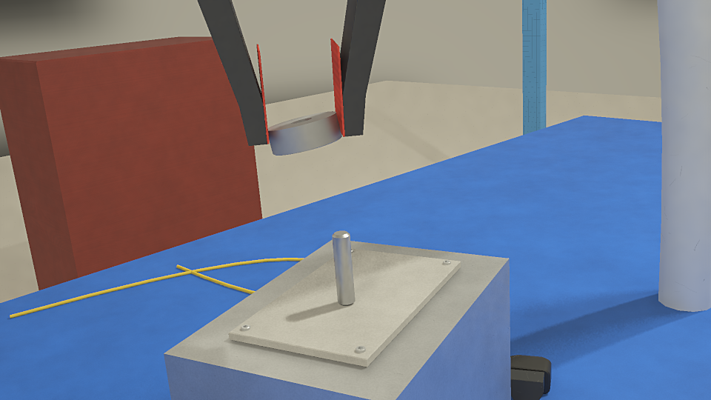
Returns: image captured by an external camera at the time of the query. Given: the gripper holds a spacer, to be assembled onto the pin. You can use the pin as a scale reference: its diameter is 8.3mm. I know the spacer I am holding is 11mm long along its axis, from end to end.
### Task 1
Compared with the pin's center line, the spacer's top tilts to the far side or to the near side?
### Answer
Far side
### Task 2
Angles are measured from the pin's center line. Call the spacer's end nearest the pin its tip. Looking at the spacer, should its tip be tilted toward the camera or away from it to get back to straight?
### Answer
away
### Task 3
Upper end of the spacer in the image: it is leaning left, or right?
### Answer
left
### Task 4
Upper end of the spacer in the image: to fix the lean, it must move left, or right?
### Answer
right
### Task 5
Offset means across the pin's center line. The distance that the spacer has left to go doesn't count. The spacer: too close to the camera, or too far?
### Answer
Too close
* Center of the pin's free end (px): [340, 232]
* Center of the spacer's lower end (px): [307, 145]
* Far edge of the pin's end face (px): [340, 230]
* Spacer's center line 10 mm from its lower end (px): [301, 122]
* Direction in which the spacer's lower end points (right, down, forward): [0.24, 0.94, 0.24]
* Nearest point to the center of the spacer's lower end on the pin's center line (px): [333, 138]
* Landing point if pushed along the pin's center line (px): [316, 242]
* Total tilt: 10°
